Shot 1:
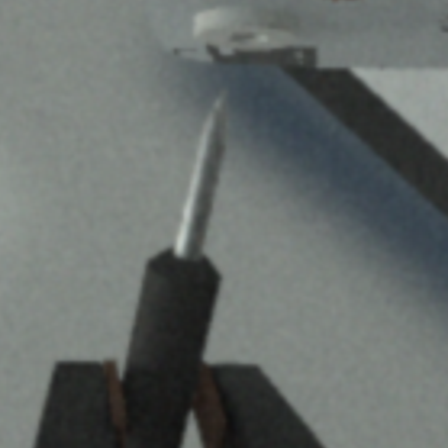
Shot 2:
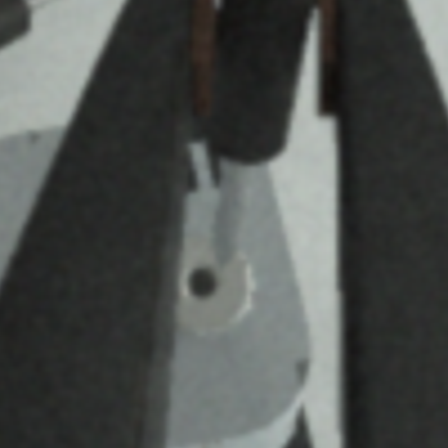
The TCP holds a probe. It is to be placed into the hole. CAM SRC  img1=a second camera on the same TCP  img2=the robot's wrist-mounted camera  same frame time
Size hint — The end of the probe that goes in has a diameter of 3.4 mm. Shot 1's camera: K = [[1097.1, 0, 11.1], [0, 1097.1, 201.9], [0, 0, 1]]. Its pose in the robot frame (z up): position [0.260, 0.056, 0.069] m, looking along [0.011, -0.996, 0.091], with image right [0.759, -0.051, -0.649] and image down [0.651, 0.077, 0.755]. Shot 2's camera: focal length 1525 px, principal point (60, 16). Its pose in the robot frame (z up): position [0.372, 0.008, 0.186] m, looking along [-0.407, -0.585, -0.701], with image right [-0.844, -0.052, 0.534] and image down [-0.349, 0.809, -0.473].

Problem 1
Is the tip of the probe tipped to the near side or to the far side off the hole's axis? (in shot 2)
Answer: Near side

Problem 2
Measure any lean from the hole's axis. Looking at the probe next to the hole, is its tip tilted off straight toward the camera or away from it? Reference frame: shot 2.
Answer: Its tip is tilted off toward the camera.

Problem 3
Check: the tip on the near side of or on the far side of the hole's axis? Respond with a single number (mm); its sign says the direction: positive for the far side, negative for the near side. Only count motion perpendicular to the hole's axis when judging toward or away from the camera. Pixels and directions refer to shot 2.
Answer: 0

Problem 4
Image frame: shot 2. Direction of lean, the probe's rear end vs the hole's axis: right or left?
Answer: Right

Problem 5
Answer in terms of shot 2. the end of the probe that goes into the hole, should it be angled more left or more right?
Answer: right
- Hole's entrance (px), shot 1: (246, 38)
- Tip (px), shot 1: (224, 90)
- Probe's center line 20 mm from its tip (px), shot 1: (189, 246)
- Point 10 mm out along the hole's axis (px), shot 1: (241, 121)
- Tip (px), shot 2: (221, 269)
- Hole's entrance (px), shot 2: (200, 281)
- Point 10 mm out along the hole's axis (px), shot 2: (201, 255)
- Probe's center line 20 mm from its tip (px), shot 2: (241, 153)
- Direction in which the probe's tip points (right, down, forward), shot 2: [-0.04, 0.75, 0.66]
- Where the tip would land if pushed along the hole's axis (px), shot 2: (220, 286)
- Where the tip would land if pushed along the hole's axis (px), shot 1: (227, 36)

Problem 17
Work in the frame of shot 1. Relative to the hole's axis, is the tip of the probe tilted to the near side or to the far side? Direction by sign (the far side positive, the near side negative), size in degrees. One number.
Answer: -21

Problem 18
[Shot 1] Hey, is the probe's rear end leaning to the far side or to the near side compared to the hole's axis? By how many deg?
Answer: 21° to the far side

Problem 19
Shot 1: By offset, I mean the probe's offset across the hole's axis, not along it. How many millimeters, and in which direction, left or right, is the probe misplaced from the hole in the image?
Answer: 2 mm, left

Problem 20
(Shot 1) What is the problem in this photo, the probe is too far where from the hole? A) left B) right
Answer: A
